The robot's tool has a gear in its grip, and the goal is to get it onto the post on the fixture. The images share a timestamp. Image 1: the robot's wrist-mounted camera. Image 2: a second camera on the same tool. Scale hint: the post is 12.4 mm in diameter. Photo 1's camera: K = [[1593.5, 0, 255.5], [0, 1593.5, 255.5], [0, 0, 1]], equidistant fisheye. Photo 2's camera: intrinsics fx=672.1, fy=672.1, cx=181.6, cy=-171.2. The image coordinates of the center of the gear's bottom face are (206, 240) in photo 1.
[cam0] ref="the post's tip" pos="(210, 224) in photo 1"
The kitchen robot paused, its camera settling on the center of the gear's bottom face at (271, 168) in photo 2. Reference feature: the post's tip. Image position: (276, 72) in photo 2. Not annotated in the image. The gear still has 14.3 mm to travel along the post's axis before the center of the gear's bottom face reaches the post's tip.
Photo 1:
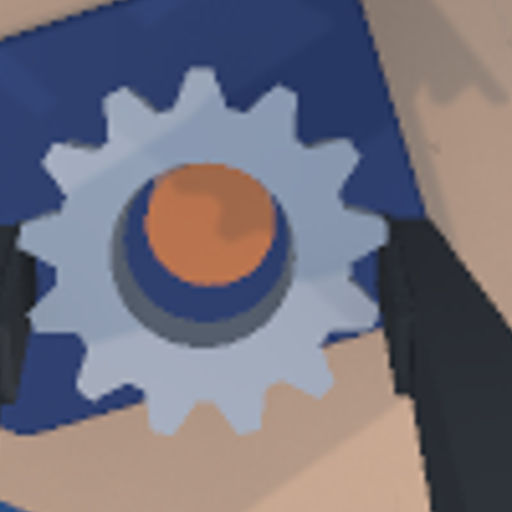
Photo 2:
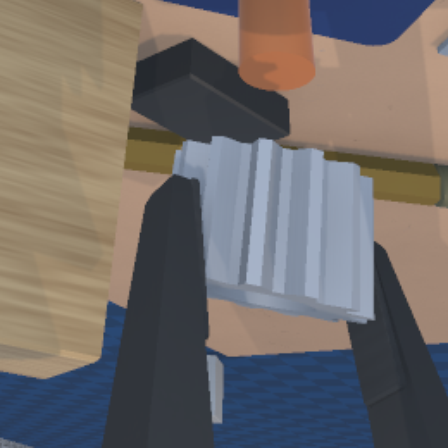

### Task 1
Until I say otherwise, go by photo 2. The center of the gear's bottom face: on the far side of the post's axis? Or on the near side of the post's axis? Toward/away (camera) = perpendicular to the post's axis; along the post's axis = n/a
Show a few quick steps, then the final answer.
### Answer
Photo 2: leading end at (271, 168), post at (276, 72)
Photo 1: leading end at (206, 240), post at (210, 224)
Let g be the gap along the axis, d the offset away from photo 2's camera, and s the offset to the right in photo 2
s ≈ -1.4 mm
In photo 2 it looks 13.4 mm out along the axis: 0.88 g + 0.48 d = 13.4
In photo 1 it looks 1.4 mm out along the axis: 0.25 g - 0.69 d + 0.68 s = 1.4
Solving: g = 14.3 mm, d = 1.8 mm
Answer: far side
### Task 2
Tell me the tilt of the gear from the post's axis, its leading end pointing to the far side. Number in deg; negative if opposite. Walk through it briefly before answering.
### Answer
If it were straight, the gear would be seen about 68° from end-on
It's seen about 77° from end-on
Its back end leans 77 - 68 = 9° to the far side, so its leading end points to the near side
Answer: -9
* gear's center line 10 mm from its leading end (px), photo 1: (204, 249)
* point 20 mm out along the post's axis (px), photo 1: (206, 284)
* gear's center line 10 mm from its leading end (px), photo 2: (265, 246)
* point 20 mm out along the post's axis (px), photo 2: (283, 205)
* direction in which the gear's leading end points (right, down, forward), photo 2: [0.17, -0.76, 0.62]
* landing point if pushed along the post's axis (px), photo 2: (268, 77)
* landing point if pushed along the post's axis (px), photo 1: (209, 201)
